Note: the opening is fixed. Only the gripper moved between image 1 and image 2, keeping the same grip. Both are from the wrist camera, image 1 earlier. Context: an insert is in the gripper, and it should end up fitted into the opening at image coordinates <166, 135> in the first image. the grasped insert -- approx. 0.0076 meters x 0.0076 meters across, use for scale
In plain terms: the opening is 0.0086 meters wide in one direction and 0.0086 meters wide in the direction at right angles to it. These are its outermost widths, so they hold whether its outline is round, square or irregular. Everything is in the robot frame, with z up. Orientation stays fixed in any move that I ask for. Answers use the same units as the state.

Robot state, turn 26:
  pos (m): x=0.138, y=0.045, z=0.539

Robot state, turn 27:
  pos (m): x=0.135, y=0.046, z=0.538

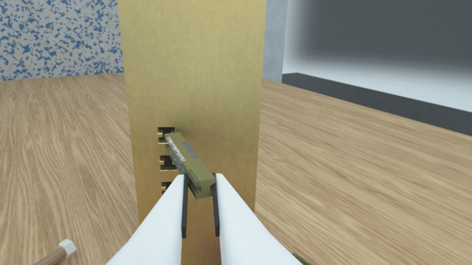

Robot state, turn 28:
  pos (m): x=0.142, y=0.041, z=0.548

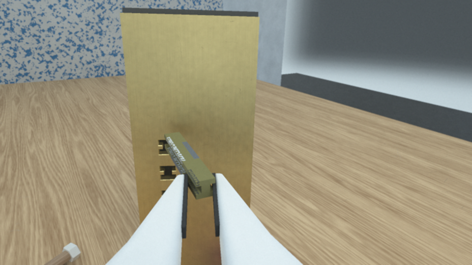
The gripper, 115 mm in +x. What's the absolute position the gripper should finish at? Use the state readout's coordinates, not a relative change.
x=0.257, y=0.041, z=0.548

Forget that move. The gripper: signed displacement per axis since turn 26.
x=0.004, y=-0.004, z=0.009
